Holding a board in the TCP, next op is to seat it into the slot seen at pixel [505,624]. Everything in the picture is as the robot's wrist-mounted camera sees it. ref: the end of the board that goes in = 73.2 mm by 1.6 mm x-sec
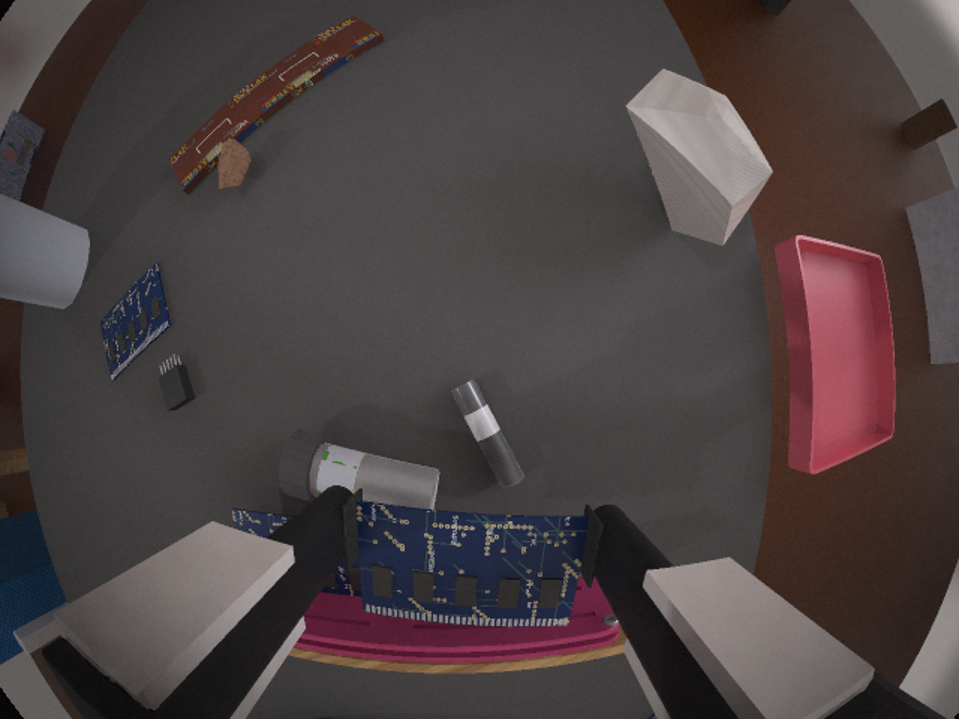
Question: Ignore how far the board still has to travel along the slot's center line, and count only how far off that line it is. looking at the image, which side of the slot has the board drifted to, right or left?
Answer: left
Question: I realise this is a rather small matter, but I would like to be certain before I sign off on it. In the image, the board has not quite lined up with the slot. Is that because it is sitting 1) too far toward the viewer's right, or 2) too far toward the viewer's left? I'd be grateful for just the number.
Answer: 2
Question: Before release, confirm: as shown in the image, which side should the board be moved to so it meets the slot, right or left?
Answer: Right
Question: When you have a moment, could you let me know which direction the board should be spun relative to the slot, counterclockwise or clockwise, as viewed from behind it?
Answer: Counterclockwise
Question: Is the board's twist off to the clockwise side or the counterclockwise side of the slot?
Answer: clockwise
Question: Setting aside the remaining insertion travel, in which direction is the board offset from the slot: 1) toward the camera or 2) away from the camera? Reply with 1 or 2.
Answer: 1
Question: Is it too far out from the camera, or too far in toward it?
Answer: Too far in toward the camera, 15.9 mm.
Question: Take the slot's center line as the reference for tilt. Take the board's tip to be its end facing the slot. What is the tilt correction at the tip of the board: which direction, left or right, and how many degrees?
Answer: Right, 6.1°
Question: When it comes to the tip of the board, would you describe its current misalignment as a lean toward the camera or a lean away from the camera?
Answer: Away
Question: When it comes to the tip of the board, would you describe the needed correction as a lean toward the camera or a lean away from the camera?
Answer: Toward
